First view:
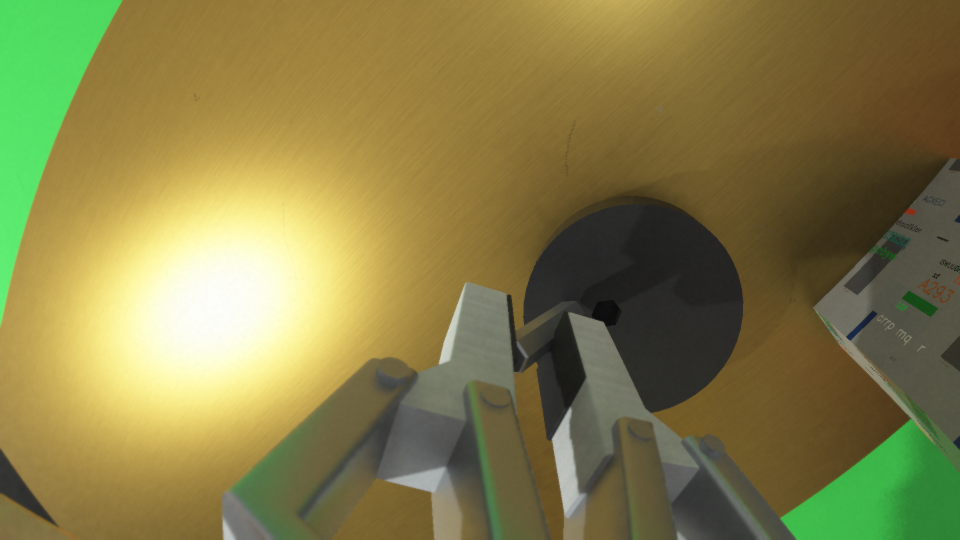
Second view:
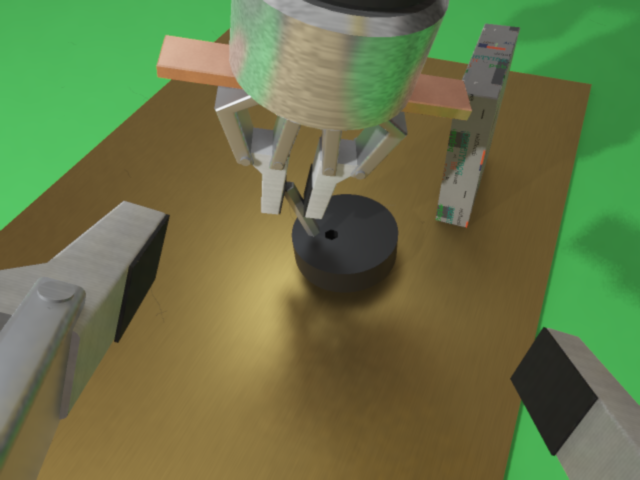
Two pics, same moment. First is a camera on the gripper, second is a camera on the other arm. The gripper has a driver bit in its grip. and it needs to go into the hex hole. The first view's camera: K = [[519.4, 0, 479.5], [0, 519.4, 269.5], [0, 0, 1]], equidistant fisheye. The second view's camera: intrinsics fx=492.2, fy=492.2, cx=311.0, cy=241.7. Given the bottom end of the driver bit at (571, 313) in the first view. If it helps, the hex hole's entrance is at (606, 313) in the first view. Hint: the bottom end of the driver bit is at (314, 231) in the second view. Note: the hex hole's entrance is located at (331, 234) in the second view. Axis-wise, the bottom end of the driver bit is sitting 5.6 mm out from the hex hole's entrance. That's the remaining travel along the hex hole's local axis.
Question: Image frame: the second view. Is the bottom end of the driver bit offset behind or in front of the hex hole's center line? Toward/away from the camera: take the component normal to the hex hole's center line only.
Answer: In front
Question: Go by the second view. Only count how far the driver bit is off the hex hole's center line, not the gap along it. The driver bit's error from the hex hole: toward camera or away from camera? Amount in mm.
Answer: Toward camera, 1.5 mm.
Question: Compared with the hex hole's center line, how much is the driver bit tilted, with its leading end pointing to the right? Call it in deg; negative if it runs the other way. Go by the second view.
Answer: 17
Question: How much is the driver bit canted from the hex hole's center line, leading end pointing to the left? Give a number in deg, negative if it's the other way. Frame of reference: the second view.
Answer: -17
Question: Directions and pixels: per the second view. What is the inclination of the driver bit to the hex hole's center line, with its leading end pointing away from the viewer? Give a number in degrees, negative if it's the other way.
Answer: 0
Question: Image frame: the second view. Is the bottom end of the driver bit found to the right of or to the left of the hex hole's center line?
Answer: Left
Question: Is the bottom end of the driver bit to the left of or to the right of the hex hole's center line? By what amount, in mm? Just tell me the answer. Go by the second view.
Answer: 9.8 mm left
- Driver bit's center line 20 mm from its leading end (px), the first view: (544, 332)
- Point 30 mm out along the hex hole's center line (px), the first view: (610, 358)
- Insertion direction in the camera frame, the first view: [0.20, -0.26, 0.94]
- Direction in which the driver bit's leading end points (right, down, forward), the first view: [0.47, -0.15, 0.87]
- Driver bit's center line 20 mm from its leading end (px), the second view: (301, 209)
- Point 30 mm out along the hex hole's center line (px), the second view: (328, 198)
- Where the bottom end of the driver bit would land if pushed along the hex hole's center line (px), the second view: (315, 238)
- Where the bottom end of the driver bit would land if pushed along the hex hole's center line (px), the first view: (572, 306)
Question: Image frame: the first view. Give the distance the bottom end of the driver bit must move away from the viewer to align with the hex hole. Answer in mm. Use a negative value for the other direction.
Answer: 2.0
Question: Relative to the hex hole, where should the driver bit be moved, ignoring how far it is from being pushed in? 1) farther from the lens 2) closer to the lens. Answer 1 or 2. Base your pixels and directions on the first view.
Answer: 1
